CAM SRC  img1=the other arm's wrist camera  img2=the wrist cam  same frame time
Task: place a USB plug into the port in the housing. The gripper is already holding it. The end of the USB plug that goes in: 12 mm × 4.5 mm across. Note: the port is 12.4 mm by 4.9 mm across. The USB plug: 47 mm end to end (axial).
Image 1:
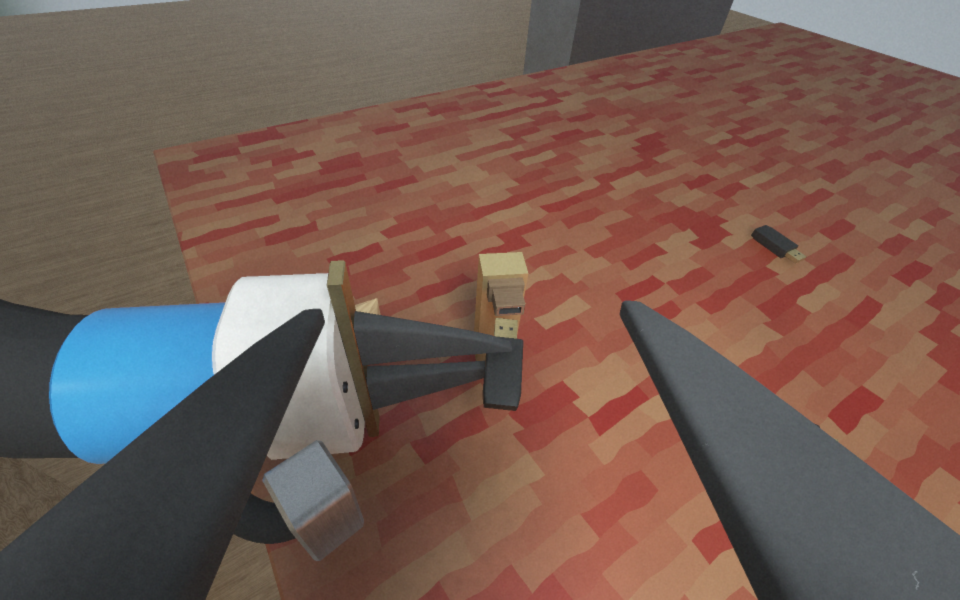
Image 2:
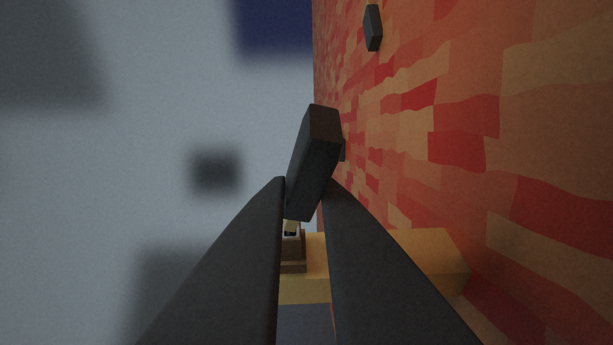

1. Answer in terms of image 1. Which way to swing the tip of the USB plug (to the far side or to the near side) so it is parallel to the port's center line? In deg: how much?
far side, 12°

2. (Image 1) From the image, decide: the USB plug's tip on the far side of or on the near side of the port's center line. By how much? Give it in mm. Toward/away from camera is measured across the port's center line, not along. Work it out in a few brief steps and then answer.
Image 1: tip at (506, 320), port at (510, 310)
Image 2: tip at (289, 218), port at (290, 224)
Let g be the gap along the axis, d the offset away from image 1's camera, and s the offset to the right in image 1
s ≈ -3.3 mm
In image 1 it looks 4.8 mm out along the axis: 0.77 g + 0.64 d + 0.01 s = 4.8
In image 2 it looks 0.0 mm across the axis (right is positive): 0.98 d - 0.19 s = 0.0
Solving: g = 6.8 mm, d = -0.6 mm
=> near side, 0.6 mm

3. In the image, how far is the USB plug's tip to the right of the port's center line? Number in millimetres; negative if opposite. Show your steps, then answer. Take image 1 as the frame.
Tip at (506, 320), port at (510, 310)
Gap along the axis ≈ 6.7 mm
Pushed straight in, it lands at (504, 311)
Its miss has a component of 5.9 px left
Scale that way ≈ 1.81 px/mm
Offset = 5.9 / 1.81 = 3.3 mm
=> -3.3

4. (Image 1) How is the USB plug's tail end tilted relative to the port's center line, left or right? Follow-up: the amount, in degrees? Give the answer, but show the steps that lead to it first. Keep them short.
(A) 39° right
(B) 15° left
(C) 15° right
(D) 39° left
Tip at (506, 320)
30 mm back along its center line: (502, 373)
If it were straight, that would be at (516, 366)
The difference has a component of 15.2 px left
At about 1.99 px/mm, that's 15.2 / 1.99 = 7.6 mm
Its tail end leans asin(7.6 / 30) = 15° that way, so its tip points right
=> B
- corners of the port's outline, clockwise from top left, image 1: (499, 308), (521, 306), (520, 312), (498, 314)
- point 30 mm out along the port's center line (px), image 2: (286, 164)
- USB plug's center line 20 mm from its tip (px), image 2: (301, 186)
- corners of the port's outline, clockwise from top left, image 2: (284, 214), (296, 214), (296, 235), (284, 236)
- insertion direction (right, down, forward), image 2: [0.01, 0.83, 0.56]
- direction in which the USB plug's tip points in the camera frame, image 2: [-0.25, 0.68, 0.69]
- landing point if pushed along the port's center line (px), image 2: (290, 230)

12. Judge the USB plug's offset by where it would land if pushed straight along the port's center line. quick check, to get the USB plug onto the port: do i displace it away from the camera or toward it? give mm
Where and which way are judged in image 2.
away from the camera, 3.3 mm

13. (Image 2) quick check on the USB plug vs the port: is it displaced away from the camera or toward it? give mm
toward the camera, 3.3 mm

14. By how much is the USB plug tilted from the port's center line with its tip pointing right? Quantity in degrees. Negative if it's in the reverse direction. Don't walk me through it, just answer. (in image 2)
-14

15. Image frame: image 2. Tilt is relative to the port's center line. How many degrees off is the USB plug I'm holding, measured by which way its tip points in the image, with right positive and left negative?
-14°
